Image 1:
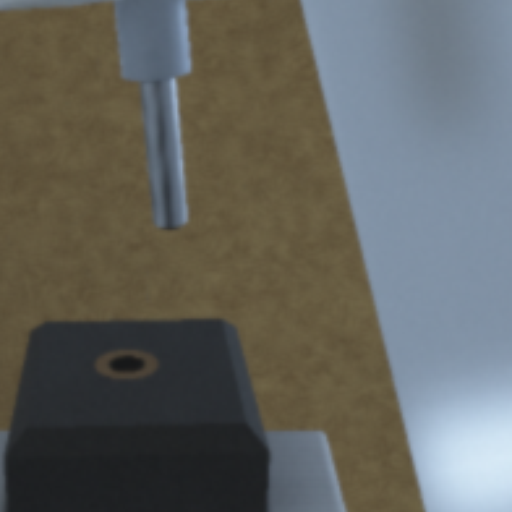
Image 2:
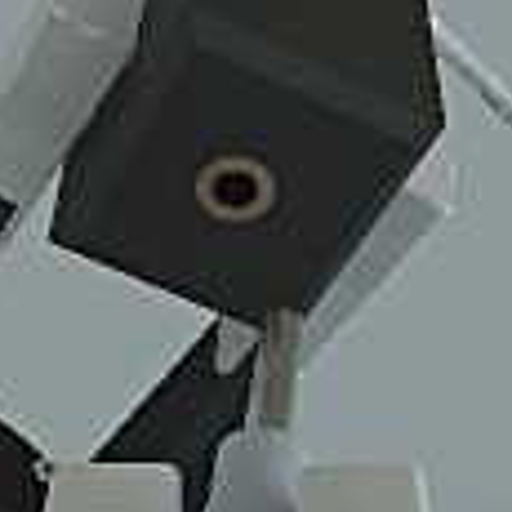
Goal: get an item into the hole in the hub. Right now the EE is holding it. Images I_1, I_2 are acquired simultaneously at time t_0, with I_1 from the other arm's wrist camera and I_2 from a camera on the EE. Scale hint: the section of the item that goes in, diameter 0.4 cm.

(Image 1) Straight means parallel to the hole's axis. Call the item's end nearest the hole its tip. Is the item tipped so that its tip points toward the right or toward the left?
Its tip points toward the right.

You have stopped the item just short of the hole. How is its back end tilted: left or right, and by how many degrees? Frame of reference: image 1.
Left, 5°

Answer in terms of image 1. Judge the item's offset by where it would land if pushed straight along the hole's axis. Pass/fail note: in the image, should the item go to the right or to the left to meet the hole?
To the left

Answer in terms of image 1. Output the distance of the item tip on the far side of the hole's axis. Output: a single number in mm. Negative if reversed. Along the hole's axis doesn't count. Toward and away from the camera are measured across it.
0

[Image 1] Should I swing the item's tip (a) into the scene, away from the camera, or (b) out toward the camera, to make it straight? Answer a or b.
b
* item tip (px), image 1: [170, 225]
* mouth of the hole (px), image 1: [126, 364]
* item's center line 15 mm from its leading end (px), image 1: [159, 99]
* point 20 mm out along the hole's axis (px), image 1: [123, 210]
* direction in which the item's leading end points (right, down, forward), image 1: [0.09, 0.91, 0.41]
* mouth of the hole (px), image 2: [235, 189]
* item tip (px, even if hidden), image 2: [284, 322]
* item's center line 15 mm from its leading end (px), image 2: [266, 435]
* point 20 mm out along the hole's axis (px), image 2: [229, 317]
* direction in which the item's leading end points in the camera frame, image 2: [0.10, -0.57, 0.82]
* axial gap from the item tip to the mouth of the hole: 18 mm
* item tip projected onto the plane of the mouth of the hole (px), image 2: [284, 208]
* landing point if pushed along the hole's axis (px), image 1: [170, 362]
